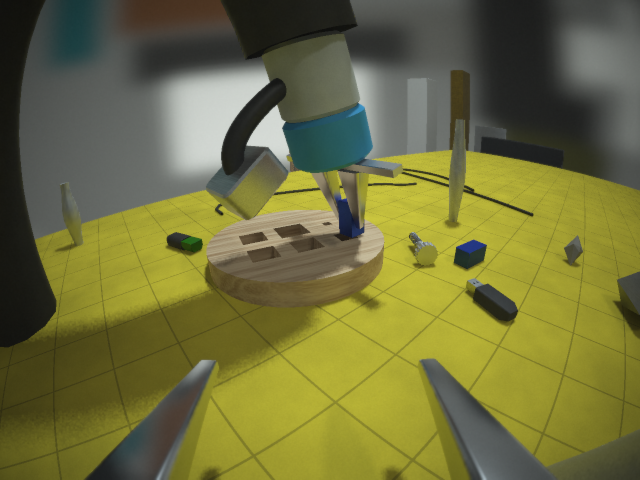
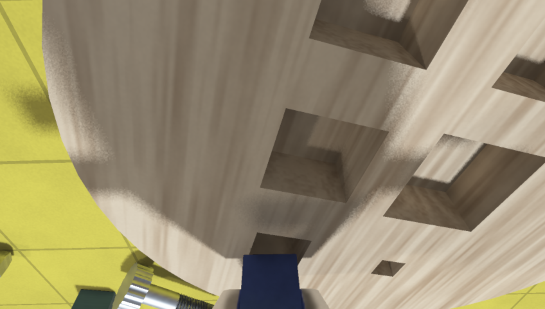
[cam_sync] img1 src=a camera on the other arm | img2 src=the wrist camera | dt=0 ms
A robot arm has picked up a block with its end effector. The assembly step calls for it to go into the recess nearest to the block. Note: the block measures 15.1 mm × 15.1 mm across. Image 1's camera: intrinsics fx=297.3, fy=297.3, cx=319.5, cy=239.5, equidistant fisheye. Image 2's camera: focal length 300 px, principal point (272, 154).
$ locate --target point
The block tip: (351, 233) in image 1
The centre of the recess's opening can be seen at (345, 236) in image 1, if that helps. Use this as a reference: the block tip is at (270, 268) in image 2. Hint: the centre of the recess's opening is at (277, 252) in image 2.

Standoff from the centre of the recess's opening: 1.8 mm
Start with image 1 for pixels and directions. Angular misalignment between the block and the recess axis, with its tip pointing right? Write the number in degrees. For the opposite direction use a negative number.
2
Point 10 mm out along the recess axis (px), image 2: (278, 285)
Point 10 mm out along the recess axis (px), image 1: (345, 225)
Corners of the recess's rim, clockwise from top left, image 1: (333, 234), (349, 231), (358, 237), (342, 241)
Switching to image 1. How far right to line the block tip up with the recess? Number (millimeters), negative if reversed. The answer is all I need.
-5.3
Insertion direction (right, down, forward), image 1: [0.03, 0.92, 0.39]
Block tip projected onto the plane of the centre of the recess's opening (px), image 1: (351, 235)
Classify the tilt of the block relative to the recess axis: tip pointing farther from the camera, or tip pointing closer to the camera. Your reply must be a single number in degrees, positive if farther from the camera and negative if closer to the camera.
1
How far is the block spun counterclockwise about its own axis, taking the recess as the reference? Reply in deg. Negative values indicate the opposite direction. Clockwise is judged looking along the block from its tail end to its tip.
15
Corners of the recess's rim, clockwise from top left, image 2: (257, 232), (311, 240), (295, 270), (245, 263)
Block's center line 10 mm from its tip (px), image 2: (270, 301)
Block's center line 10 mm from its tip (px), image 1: (351, 222)
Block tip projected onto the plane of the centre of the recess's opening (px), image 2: (269, 263)
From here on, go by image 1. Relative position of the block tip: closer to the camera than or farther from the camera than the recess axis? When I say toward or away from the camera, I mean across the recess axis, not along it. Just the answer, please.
Farther
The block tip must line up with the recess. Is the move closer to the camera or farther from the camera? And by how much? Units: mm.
2.2 mm closer
